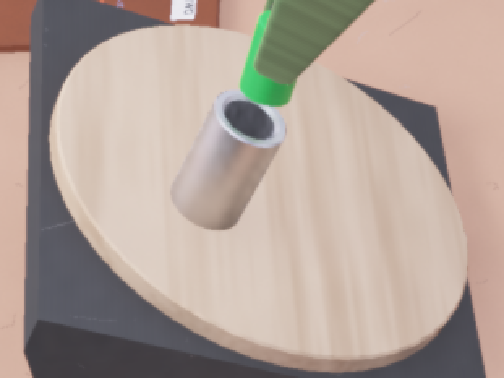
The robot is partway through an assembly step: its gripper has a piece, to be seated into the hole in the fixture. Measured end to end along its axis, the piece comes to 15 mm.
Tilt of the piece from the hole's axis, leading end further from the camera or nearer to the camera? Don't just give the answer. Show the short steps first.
If it were straight, the piece would be seen about 54° from end-on
It's seen about 60° from end-on
Its tail end leans 60 - 54 = 6° further from the camera, so its leading end points nearer to the camera
Final answer: Nearer

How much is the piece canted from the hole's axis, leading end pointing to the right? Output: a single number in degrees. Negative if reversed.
9

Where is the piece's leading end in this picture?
(264, 91)

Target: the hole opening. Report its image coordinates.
(251, 117)

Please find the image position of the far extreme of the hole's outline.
(258, 102)

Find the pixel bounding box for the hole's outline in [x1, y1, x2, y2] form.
[225, 97, 276, 137]

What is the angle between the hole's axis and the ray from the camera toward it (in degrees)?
53

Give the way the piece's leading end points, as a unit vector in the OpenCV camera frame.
[-0.32, 0.69, 0.65]

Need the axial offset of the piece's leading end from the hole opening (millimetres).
7.1

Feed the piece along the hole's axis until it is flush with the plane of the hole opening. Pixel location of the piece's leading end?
(251, 116)
